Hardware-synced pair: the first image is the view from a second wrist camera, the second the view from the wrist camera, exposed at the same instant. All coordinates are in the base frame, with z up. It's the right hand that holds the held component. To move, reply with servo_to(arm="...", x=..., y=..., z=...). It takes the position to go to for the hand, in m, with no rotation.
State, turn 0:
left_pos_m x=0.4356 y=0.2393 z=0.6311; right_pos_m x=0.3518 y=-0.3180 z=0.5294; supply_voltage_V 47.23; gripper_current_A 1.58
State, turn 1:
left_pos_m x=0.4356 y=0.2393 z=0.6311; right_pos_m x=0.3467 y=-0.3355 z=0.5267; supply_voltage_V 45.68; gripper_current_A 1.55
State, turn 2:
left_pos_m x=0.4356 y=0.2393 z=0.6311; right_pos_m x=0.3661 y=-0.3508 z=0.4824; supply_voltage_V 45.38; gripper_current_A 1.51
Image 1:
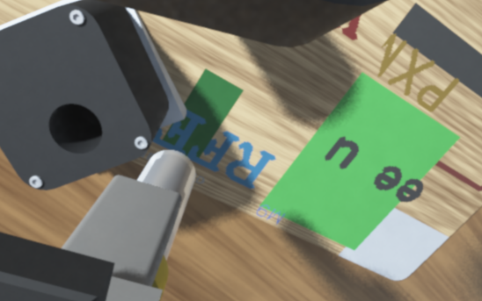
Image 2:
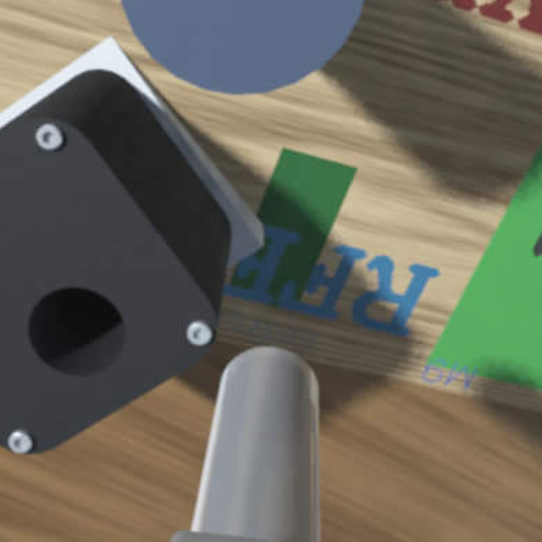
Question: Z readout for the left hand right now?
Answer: 0.6311
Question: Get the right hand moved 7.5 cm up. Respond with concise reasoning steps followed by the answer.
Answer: Now at x=0.3661 y=-0.3508 z=0.4824
Move by x=0.0000 y=0.0000 z=0.0750
x: 0.3661 + 0.0000 = 0.3661
y: -0.3508 + 0.0000 = -0.3508
z: 0.4824 + 0.0750 = 0.5574
Final answer: servo_to(arm="right", x=0.3661, y=-0.3508, z=0.5574)
